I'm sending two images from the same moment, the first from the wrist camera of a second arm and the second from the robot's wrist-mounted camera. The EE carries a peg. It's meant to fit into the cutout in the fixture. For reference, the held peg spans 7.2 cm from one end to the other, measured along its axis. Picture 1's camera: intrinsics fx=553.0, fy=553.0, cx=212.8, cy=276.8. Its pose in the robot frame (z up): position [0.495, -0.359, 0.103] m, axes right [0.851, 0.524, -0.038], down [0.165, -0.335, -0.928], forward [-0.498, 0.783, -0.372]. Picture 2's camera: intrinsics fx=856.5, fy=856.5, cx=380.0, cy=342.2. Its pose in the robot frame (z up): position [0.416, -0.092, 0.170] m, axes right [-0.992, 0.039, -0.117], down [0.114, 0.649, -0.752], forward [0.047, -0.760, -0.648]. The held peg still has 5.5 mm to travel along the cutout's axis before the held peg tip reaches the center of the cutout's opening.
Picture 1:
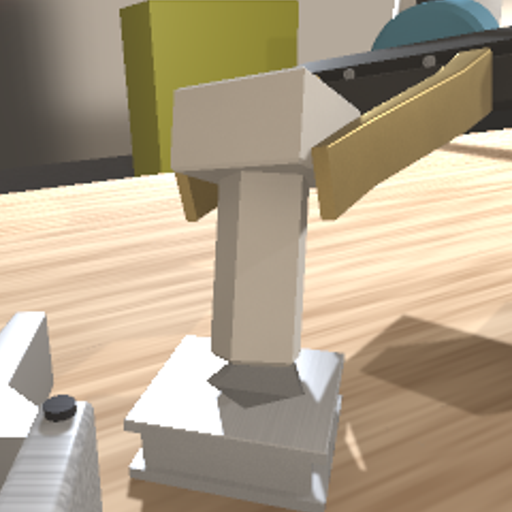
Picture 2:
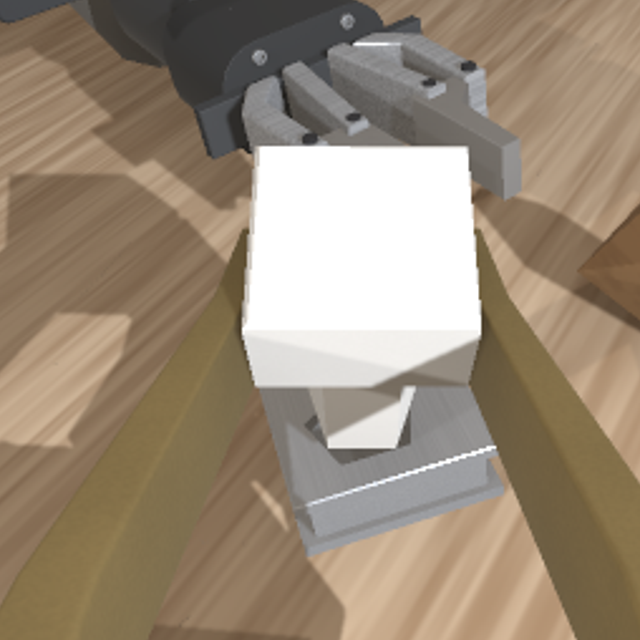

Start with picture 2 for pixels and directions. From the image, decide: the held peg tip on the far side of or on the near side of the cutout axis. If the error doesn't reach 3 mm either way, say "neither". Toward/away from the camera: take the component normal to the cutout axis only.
neither
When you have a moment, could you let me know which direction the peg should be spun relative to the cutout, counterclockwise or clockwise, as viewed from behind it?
Counterclockwise
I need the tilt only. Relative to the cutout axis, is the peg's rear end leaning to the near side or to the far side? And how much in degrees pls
21.5° to the near side
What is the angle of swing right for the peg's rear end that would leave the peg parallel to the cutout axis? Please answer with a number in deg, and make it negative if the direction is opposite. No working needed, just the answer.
-4.3
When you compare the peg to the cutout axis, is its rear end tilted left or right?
Right
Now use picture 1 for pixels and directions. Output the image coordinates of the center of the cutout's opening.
(257, 378)
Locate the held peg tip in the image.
(256, 359)
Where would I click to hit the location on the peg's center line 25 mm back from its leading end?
(261, 270)
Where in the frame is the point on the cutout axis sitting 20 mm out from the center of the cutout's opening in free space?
(256, 314)
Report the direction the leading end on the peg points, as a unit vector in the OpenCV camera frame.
[-0.05, 1.00, 0.01]
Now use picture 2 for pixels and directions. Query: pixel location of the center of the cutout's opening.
(362, 421)
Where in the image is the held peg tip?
(362, 407)
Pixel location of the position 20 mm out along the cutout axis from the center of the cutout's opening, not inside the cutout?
(351, 361)
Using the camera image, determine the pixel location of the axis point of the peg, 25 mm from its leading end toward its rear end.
(361, 359)
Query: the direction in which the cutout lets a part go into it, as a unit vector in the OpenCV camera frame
[0.12, 0.75, 0.65]
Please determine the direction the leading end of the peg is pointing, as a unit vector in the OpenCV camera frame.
[-0.02, 0.48, 0.88]
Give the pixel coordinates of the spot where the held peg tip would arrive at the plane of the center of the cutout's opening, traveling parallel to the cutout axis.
(364, 423)
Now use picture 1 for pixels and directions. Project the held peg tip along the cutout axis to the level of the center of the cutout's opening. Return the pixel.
(256, 376)
